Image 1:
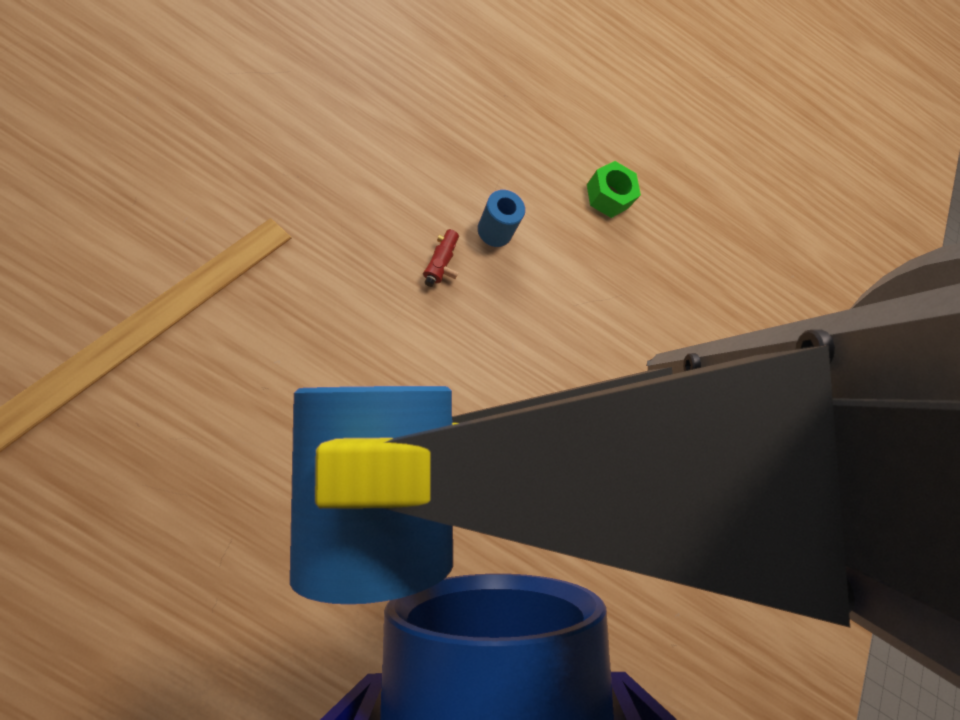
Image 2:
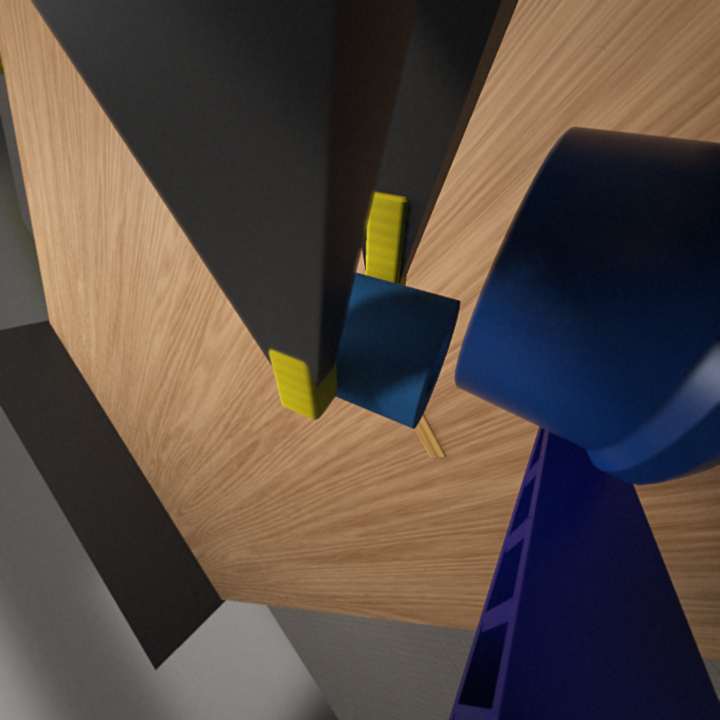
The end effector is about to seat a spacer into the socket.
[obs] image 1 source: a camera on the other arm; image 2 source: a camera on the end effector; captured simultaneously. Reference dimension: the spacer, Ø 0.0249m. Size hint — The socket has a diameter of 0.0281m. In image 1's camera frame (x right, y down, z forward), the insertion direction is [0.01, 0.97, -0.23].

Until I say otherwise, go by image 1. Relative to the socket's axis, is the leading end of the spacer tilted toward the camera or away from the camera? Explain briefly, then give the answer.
If it were straight, the spacer would be seen about 78° from end-on
It's seen about 70° from end-on
Its rear end leans 78 - 70 = 8° toward the camera, so its leading end points away from the camera
So: away
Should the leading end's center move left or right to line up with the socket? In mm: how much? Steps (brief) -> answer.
Leading end at [375, 567], socket at [494, 599]
Gap along the axis ≈ 5.8 mm
Pushed straight in, it lands at [373, 607]
Its miss has a component of 121.6 px left
Scale that way ≈ 6.33 px/mm
Offset = 121.6 / 6.33 = 19.2 mm
So: right, 19.2 mm
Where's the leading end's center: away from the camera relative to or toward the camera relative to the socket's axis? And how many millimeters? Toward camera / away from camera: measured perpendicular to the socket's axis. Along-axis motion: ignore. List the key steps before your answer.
Image 1: leading end at [375, 567], socket at [494, 599]
Image 2: leading end at [437, 366], socket at [509, 276]
Let g be the gap along the axis, d the offset away from image 1's camera, and s the offset to the right in image 1
s ≈ -19.2 mm
In image 1 it looks 4.6 mm out along the axis: 0.96 g + 0.26 d + 0.03 s = 4.6
In image 2 it looks 5.1 mm out along the axis: 0.99 g - 0.11 d + 0.04 s = 5.1
Solving: g = 5.8 mm, d = -1.4 mm
So: toward, 1.4 mm
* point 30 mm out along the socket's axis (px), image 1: [492, 414]
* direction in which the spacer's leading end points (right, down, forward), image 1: [0.01, 1.00, -0.08]
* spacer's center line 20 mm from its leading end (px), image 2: [342, 333]
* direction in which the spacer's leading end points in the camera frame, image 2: [0.89, 0.33, -0.31]
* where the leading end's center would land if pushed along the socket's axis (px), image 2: [467, 379]
